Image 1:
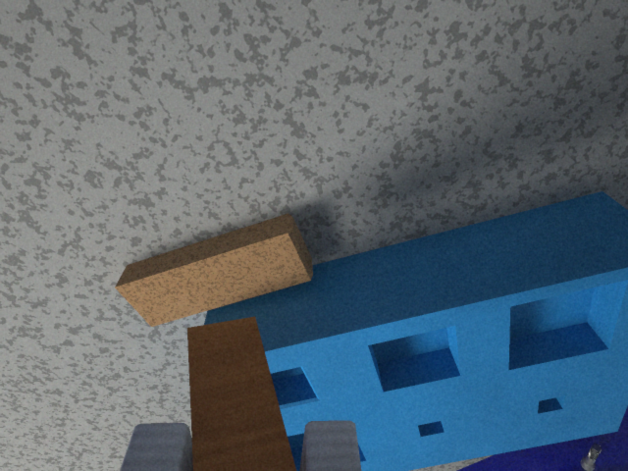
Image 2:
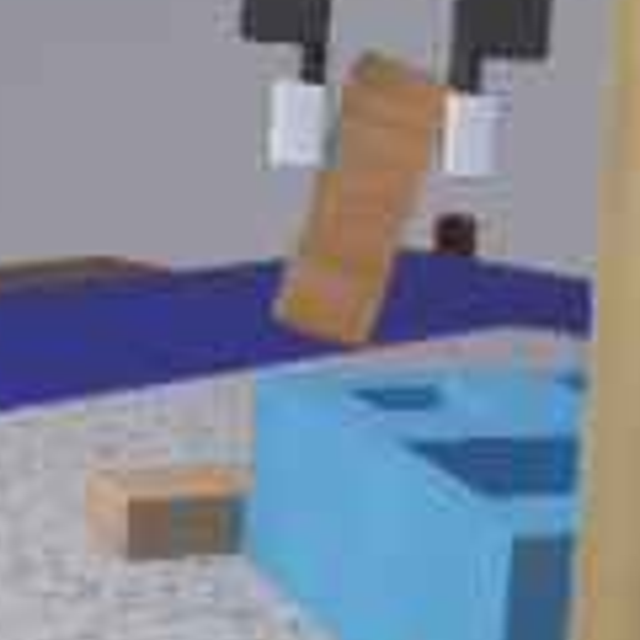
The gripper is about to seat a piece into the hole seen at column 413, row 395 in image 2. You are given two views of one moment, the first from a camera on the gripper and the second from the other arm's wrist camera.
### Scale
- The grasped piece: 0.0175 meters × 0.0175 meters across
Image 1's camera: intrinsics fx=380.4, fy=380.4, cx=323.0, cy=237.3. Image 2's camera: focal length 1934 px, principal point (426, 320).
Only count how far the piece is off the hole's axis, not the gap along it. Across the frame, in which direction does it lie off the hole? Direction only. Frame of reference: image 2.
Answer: left

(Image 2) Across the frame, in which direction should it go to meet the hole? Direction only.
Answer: right

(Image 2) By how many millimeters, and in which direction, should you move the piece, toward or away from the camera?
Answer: 29 mm toward the camera

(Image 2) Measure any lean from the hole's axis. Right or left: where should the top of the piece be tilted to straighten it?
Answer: left

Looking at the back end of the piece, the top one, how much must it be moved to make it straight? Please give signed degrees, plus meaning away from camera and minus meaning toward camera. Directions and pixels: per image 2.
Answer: -7°

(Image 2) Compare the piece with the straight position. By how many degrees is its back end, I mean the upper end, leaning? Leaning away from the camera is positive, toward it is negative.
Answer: +7°
